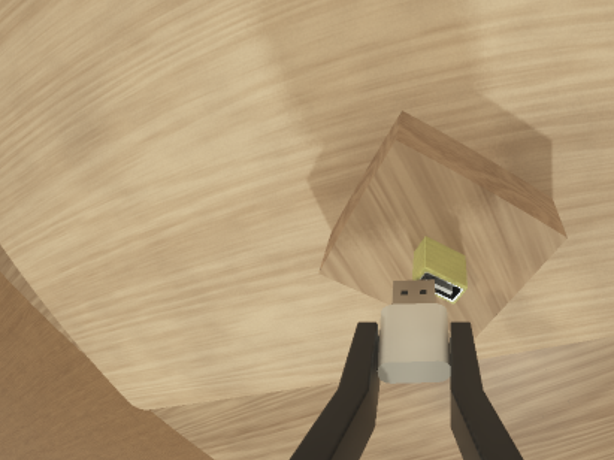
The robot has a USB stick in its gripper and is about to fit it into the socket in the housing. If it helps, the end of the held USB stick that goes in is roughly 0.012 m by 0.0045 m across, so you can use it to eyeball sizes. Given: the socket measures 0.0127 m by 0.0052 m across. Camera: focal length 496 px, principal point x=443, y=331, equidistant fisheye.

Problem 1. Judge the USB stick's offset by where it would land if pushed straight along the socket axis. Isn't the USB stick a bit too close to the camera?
Yes
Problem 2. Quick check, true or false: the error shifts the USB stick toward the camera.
True
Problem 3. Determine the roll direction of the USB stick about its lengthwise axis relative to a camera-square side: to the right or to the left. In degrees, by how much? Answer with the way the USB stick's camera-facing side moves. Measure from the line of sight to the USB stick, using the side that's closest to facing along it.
Left, 2.3 degrees
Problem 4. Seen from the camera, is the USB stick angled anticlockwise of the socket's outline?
Yes
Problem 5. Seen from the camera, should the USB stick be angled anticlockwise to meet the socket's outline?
No
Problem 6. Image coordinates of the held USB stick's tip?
x=414, y=285
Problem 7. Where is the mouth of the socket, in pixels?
x=439, y=286
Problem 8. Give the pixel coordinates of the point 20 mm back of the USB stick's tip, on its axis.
x=414, y=334
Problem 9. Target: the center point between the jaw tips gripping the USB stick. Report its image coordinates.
x=414, y=343
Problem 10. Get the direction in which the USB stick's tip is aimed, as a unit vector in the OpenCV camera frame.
[-0.04, -0.70, 0.71]
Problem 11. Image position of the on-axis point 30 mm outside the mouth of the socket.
x=440, y=359
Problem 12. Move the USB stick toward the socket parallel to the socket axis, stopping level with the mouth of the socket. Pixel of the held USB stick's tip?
x=414, y=273
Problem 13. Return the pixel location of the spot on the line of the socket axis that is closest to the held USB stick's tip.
x=439, y=298
